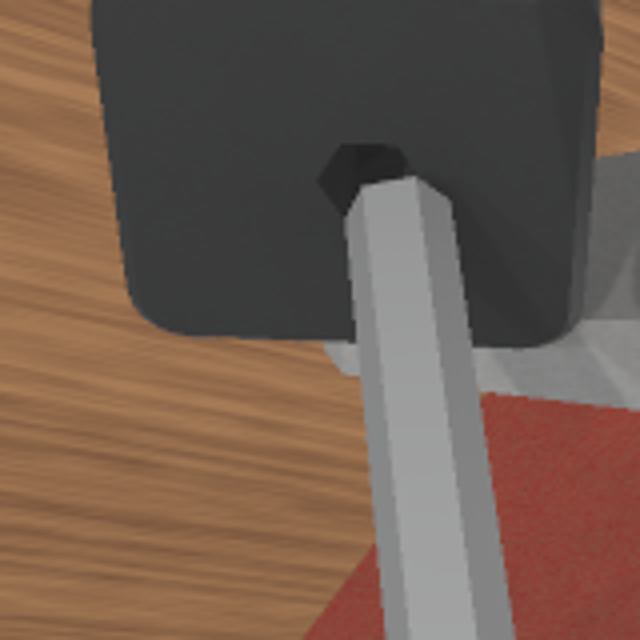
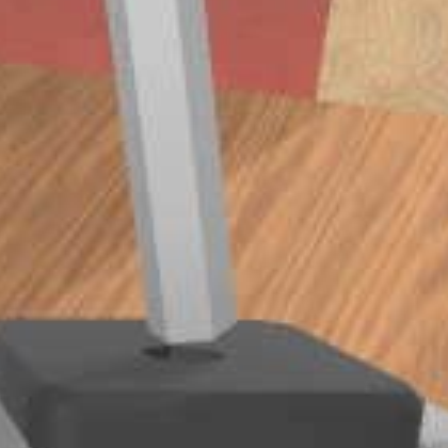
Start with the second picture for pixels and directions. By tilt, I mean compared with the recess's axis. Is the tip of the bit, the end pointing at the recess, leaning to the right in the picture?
Yes
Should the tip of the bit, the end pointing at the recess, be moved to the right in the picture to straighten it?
No
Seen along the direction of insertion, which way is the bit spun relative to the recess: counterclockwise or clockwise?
It's spun counterclockwise.
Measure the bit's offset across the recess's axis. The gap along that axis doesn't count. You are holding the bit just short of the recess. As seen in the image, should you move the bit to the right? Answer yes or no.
No
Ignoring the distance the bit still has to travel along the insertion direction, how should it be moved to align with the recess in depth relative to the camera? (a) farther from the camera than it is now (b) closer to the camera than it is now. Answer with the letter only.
a
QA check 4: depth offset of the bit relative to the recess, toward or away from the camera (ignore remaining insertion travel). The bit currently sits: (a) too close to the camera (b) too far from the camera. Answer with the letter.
a
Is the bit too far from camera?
No
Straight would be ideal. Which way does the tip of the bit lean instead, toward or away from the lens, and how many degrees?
Away from the lens, 13.8°
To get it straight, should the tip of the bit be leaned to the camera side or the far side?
Lean it 13.8° to the camera side.
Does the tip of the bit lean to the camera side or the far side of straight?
It leans to the far side, by 13.8°.
